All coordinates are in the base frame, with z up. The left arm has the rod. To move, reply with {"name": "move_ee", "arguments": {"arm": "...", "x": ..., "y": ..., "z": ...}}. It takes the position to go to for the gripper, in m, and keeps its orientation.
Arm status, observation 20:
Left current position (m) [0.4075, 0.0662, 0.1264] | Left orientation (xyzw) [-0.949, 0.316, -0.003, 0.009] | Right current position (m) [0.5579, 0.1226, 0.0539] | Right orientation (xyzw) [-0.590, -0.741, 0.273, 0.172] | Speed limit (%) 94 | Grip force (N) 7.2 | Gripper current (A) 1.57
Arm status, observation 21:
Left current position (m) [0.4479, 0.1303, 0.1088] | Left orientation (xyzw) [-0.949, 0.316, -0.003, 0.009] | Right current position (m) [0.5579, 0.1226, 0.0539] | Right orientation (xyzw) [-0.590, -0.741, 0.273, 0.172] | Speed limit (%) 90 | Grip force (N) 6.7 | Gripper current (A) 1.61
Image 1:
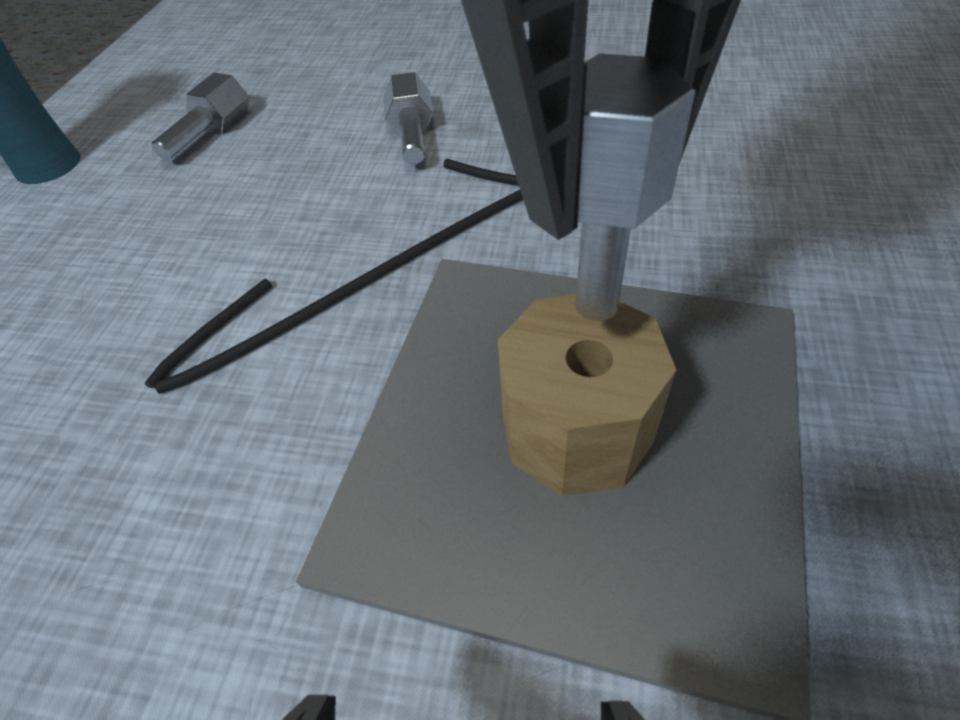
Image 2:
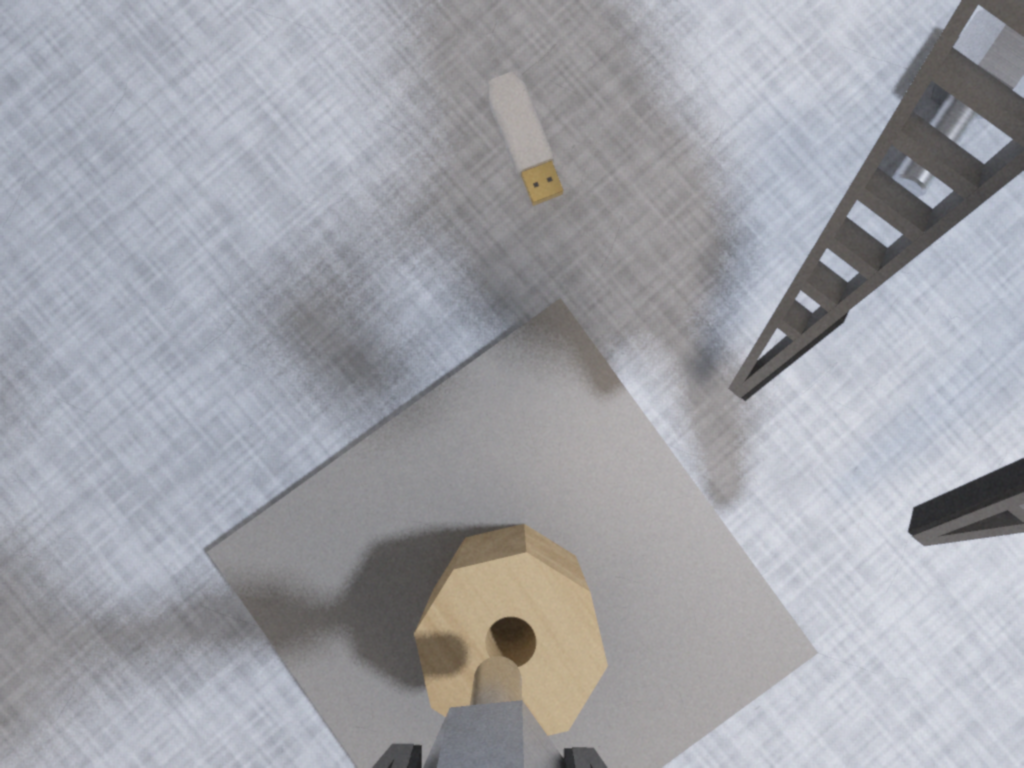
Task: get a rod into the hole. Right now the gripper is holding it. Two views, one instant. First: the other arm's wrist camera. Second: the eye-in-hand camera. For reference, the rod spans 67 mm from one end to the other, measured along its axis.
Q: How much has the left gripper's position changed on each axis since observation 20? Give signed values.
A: [0.0404, 0.0641, -0.0176]
